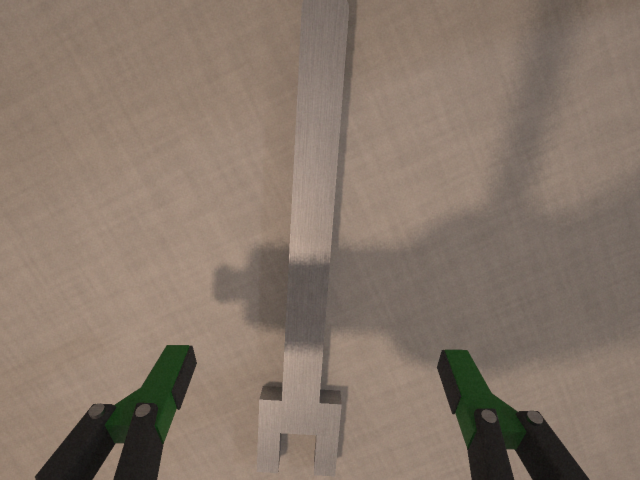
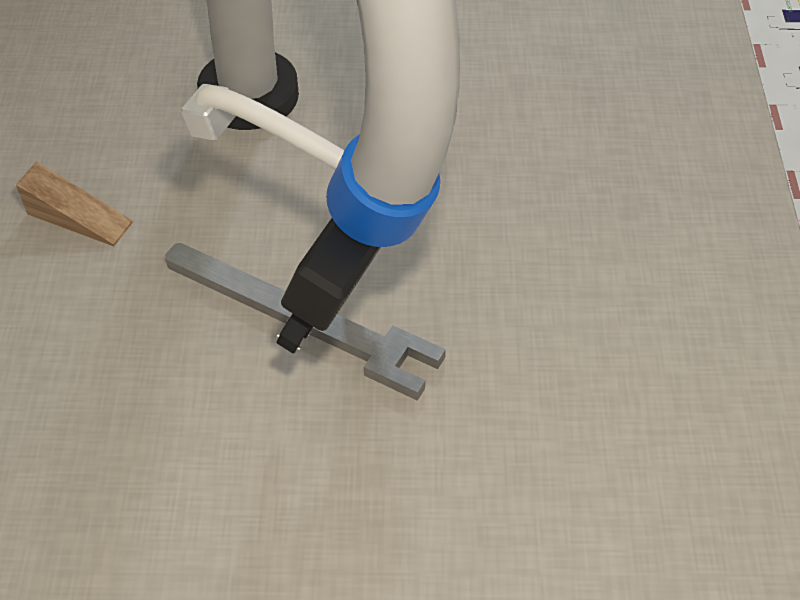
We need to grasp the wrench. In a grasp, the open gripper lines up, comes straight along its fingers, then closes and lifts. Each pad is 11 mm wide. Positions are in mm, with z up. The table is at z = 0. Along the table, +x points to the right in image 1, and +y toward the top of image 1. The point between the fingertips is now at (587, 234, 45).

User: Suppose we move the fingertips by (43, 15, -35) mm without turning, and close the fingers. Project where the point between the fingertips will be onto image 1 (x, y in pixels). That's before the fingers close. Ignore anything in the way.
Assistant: (404, 291)

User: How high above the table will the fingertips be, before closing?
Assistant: 10 mm

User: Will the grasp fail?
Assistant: Yes.

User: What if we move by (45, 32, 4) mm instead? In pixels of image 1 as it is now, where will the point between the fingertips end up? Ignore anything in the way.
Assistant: (434, 285)

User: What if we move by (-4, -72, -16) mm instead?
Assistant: (309, 469)

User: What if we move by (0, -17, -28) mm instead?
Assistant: (317, 357)
